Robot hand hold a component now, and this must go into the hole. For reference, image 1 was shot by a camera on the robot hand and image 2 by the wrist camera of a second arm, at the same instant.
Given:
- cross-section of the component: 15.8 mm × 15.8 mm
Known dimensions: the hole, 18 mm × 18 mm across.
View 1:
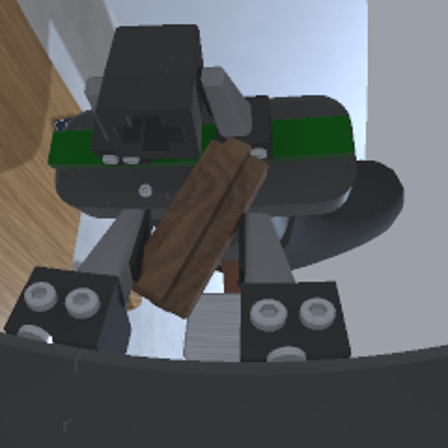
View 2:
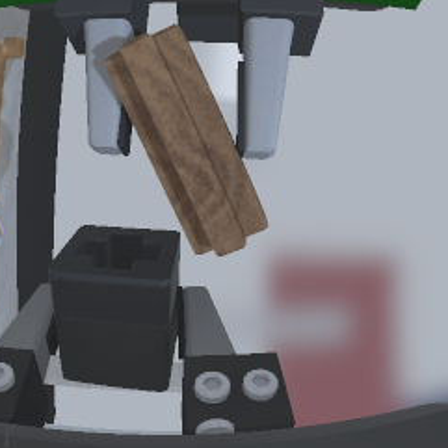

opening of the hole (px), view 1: (150,135)
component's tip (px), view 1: (240,155)
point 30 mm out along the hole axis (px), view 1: (137,244)
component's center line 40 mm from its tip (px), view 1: (161,290)
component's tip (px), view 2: (232,238)
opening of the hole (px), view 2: (119,248)
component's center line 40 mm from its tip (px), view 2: (148,56)
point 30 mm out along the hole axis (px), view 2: (117,109)
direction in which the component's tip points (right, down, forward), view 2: [0.42, 0.89, 0.15]
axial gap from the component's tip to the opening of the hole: 0.005 m
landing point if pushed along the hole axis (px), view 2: (231,259)
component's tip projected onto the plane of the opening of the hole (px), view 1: (240,139)
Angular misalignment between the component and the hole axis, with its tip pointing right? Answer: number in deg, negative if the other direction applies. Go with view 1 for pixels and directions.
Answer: 26
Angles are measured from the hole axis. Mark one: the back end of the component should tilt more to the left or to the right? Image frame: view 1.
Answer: right
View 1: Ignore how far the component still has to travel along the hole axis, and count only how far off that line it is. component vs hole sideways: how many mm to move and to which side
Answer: 24 mm, left
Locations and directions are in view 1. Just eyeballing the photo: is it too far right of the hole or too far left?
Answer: It's too far right.
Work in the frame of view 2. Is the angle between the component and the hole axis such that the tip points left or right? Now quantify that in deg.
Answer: right, 26°
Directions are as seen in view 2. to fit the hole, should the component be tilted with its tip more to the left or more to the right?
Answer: left
